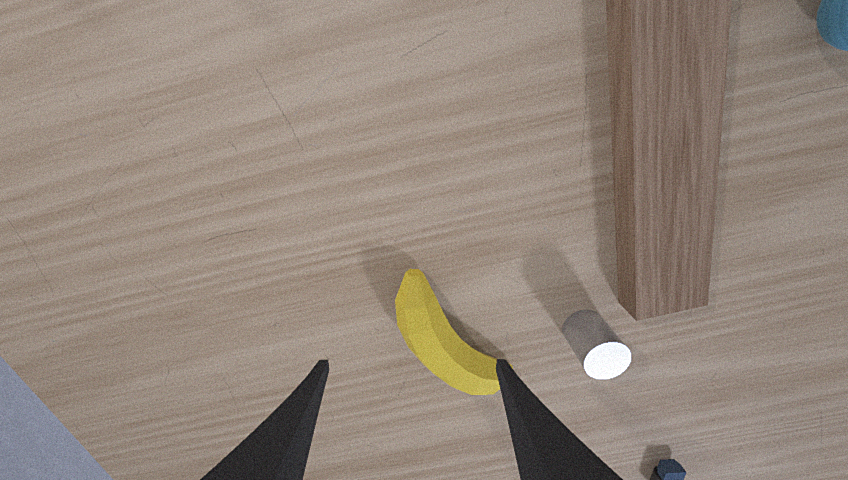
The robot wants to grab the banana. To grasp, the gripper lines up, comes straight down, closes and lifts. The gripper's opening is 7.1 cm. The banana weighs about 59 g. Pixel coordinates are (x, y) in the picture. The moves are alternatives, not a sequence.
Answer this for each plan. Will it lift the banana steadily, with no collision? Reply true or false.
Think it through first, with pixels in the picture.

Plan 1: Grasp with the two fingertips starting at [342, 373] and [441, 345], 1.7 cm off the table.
Way in: a finger hits the banana at [448, 360].
Answer: false

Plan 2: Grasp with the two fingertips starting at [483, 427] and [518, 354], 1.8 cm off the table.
Way in: clear.
The fingers overlap it by 0.2 cm from their tips.
They only catch its edge, so the first finger pushes it aside.
Answer: false
